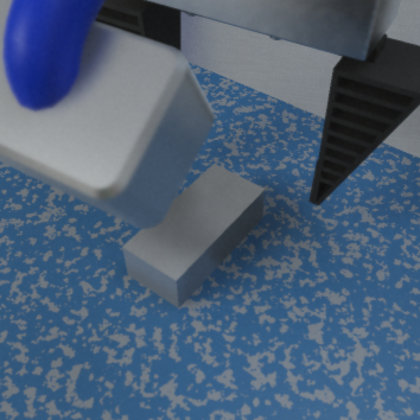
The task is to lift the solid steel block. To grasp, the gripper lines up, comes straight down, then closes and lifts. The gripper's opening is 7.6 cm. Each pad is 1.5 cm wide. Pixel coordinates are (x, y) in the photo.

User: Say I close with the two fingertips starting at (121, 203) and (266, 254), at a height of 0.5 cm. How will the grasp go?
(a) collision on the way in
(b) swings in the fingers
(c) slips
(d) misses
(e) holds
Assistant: e
